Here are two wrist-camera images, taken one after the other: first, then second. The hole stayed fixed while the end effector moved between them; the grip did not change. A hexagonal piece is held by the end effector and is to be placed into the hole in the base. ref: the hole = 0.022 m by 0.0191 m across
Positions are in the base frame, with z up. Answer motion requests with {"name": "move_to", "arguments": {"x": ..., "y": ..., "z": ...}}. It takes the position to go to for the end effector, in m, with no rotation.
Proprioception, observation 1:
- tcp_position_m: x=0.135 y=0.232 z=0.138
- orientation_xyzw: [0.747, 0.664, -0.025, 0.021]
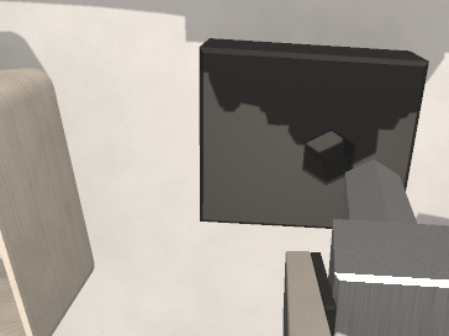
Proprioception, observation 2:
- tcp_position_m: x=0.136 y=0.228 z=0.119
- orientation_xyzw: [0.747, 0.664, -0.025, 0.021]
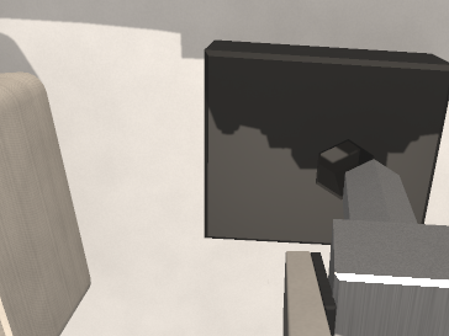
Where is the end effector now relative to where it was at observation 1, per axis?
x=0.001 y=-0.004 z=-0.019
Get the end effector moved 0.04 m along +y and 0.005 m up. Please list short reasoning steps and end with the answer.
Now at x=0.136 y=0.228 z=0.119
Move by x=0.000 y=0.040 z=0.005
x: 0.136 + 0.000 = 0.136
y: 0.228 + 0.040 = 0.268
z: 0.119 + 0.005 = 0.124
Answer: {"name": "move_to", "arguments": {"x": 0.136, "y": 0.268, "z": 0.124}}
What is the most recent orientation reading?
[0.747, 0.664, -0.025, 0.021]
